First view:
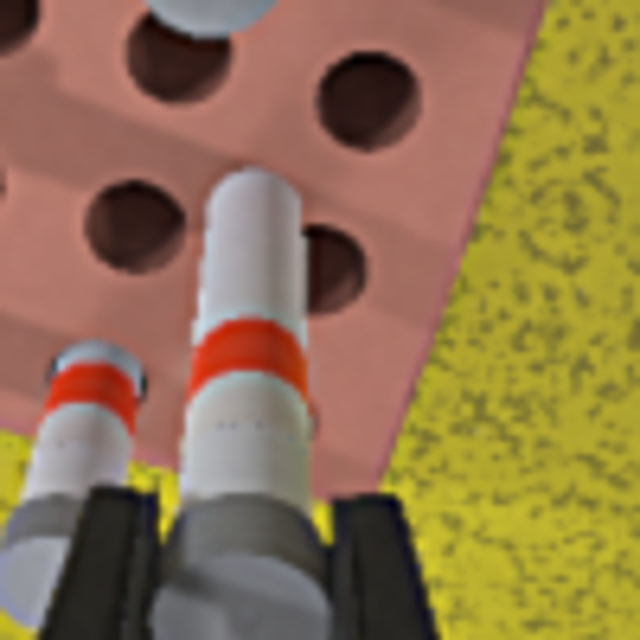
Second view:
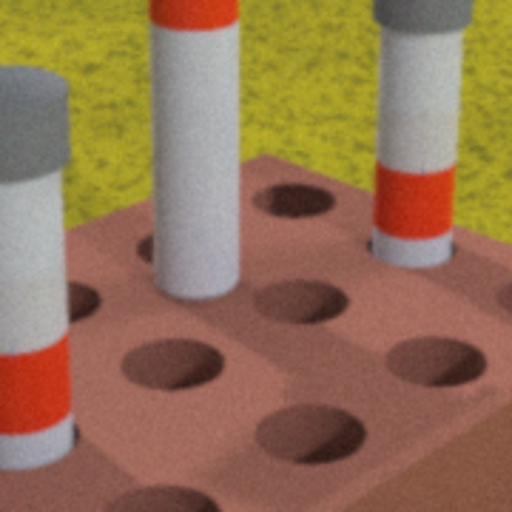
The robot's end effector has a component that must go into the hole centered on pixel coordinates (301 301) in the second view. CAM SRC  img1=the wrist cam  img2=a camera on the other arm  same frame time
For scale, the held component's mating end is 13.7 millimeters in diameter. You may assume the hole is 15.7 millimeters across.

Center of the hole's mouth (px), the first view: (135, 228)
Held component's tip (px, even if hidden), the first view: (254, 209)
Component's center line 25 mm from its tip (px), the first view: (252, 287)
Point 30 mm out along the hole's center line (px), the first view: (115, 324)
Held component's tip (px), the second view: (196, 283)
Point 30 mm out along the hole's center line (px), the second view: (304, 129)
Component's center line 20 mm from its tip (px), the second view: (195, 171)
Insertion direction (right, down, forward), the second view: [-0.04, 0.92, 0.39]
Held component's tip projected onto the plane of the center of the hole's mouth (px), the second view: (196, 284)
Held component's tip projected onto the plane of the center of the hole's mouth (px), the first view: (255, 209)

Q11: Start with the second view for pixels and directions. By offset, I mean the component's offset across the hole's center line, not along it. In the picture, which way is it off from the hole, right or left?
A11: left

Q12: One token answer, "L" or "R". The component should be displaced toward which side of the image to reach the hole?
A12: R

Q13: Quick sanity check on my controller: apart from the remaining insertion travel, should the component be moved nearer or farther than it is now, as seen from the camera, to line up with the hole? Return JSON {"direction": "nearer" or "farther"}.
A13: {"direction": "nearer"}
